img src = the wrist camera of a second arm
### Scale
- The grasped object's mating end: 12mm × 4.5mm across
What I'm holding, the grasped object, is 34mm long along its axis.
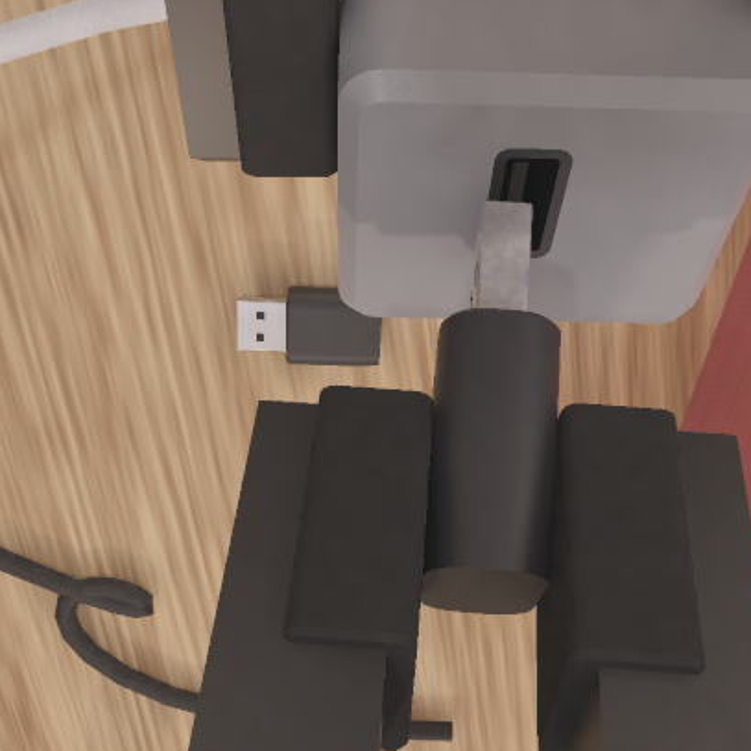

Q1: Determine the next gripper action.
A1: Tilt the grasped object's back end 6 deg to the right and 10 deg toward the viewer, pivoting on its tip. Shift the grasped object 2.3 mm to the right and 1.3 mm toward the viewer. Then slide it straight in.
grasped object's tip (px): (500, 235)
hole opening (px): (524, 206)
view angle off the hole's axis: 48 deg
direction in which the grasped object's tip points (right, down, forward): [0.08, -0.95, 0.29]
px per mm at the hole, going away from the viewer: 7.4
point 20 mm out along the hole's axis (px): (536, 387)
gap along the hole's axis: 2.1 mm
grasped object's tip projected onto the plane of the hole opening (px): (499, 218)
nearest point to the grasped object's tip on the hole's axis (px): (525, 223)
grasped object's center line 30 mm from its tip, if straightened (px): (517, 522)
